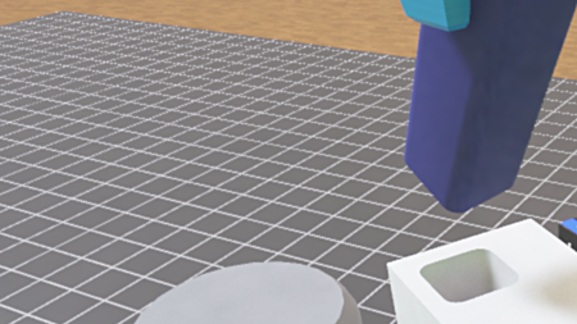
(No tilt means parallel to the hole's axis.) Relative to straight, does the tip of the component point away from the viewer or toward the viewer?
away
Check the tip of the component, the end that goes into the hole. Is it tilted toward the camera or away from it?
Away from it
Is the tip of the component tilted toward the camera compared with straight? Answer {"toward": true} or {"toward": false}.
{"toward": false}
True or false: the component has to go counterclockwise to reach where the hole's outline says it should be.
False.
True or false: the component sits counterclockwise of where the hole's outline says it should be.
True.
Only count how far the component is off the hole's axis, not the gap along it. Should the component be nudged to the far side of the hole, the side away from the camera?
No
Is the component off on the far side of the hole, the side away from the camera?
Yes
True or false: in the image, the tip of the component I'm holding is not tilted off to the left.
False
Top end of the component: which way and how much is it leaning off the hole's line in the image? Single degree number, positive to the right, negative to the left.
12.3°
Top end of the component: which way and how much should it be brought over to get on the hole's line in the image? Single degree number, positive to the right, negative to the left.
-12.3°
